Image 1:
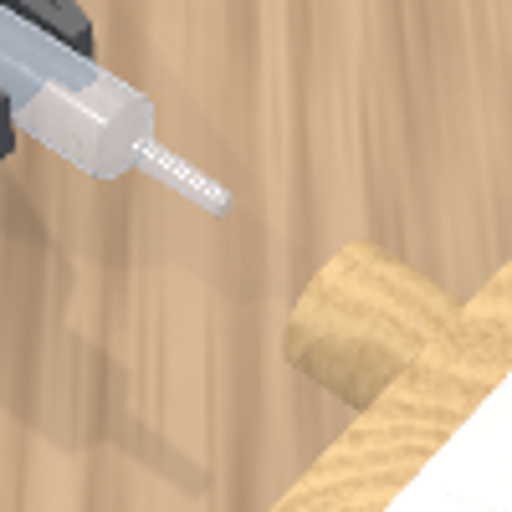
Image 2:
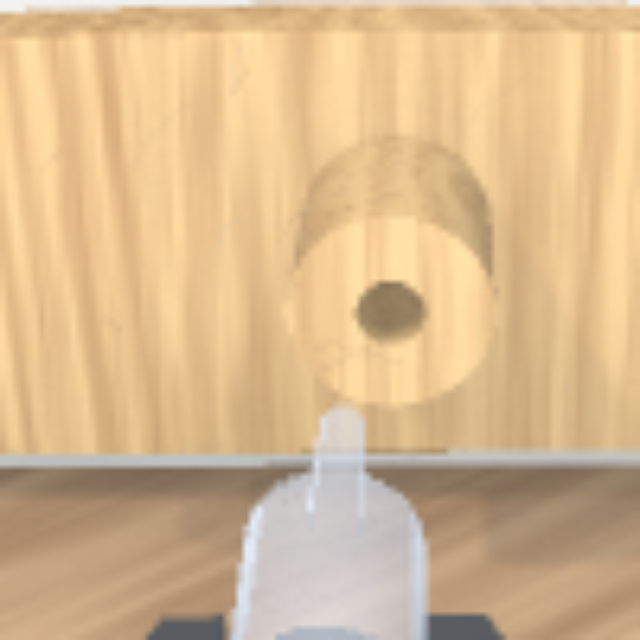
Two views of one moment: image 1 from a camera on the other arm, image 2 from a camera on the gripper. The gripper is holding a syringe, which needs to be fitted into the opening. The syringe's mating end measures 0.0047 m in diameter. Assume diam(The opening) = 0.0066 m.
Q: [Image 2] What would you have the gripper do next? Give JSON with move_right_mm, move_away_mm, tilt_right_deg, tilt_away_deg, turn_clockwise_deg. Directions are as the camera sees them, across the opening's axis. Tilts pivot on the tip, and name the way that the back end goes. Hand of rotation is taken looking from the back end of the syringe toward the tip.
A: {"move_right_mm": 3.4, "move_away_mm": -0.7, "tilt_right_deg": -1, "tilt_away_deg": 0, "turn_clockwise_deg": 0}
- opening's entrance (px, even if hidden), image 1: [329, 301]
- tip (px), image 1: [225, 205]
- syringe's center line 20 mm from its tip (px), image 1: [119, 136]
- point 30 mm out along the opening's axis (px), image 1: [164, 189]
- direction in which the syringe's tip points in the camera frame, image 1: [0.77, 0.50, -0.40]
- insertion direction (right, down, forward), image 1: [0.76, 0.51, -0.40]
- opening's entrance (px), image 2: [390, 313]
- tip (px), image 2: [342, 425]
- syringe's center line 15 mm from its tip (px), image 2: [336, 518]
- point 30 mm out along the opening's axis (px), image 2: [380, 471]
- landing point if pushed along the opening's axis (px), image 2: [354, 316]
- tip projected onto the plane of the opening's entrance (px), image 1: [346, 286]
